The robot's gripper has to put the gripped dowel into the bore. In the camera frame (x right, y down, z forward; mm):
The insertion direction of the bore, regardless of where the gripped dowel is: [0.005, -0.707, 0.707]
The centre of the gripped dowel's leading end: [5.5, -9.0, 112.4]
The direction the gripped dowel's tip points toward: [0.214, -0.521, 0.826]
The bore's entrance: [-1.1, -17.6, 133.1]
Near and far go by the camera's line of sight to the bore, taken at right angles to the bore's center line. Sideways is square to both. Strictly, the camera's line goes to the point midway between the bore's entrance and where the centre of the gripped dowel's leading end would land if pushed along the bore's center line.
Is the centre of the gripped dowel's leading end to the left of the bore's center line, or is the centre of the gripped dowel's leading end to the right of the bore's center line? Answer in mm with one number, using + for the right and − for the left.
+6.9

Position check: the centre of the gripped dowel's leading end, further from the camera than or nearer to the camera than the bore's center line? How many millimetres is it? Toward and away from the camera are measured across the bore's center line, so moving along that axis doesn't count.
nearer, 8.5 mm

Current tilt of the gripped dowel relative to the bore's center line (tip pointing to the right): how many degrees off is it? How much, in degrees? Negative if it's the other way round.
+12

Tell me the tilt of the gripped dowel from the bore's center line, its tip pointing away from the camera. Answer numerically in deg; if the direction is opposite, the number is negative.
+13
